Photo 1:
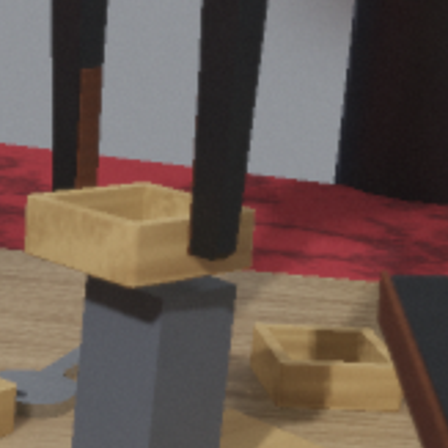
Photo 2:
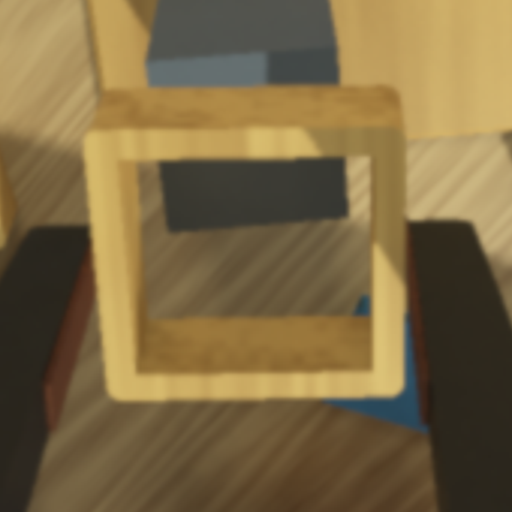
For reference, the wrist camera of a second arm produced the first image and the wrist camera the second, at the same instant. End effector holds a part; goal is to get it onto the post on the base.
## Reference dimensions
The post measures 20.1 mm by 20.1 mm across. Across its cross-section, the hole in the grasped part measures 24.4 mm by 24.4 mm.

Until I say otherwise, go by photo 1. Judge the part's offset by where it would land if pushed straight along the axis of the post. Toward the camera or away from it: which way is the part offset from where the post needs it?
Toward
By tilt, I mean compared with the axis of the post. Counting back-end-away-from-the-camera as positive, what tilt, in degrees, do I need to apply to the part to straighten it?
-2 degrees
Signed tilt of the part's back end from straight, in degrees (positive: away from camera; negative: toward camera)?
+2°
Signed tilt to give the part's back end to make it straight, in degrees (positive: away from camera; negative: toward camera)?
-2°
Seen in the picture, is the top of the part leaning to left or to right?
left
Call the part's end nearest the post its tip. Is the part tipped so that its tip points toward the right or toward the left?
Its tip points toward the right.
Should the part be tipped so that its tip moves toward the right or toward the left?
Its tip should move toward the left.
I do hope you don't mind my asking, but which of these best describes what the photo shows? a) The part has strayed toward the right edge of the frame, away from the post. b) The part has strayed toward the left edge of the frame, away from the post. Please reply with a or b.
b
